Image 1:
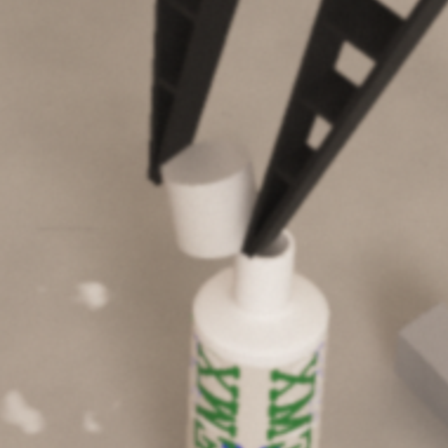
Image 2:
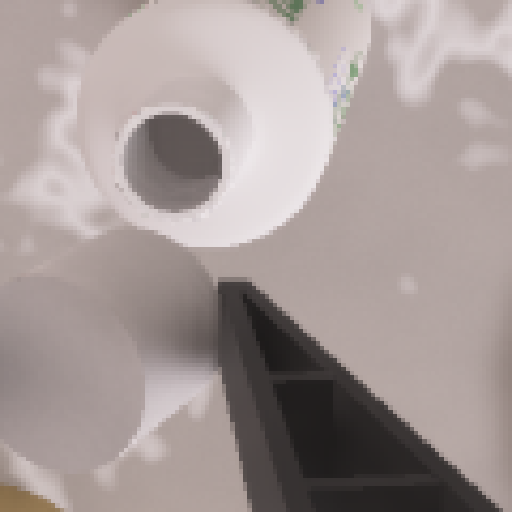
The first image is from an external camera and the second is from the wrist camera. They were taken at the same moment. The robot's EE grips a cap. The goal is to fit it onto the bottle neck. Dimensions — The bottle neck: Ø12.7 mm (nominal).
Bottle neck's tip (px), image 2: (172, 163)
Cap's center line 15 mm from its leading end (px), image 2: (66, 366)
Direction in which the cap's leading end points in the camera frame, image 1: [0.21, 0.86, 0.46]
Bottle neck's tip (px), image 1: (264, 242)
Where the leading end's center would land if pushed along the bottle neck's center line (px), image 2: (159, 287)
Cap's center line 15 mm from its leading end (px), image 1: (207, 173)
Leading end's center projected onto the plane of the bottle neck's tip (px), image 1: (219, 269)
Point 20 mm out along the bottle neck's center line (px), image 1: (269, 169)
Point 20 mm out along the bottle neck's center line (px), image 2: (133, 213)
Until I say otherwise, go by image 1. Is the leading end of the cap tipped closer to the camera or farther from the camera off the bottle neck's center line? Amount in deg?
Closer, 10 degrees
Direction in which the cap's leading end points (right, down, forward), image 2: [0.44, -0.26, 0.86]
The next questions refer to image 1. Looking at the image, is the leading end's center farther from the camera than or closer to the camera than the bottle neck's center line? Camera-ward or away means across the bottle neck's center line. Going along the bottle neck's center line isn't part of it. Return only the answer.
Closer
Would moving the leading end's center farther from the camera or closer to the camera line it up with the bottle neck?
Farther
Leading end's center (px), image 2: (142, 317)
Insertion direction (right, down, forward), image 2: [0.17, -0.28, 0.94]
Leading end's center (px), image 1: (221, 234)
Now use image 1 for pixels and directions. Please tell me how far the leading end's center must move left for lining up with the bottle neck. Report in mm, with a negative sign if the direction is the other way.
-9
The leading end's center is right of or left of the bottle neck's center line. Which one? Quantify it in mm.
Left, 9 mm
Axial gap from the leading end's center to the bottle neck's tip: 10 mm
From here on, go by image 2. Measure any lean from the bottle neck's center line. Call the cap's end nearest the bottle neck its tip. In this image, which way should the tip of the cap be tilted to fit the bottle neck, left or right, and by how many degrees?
Left, 16 degrees
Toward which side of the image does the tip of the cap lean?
Right
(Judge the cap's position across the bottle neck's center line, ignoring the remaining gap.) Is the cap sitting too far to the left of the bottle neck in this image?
Yes
